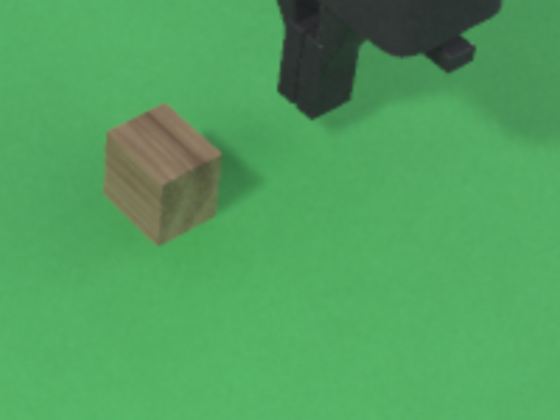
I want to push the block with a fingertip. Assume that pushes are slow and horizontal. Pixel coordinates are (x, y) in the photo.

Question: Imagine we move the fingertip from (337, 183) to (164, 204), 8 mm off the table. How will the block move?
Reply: It slides, and turns clockwise by about 35° (seen from above).
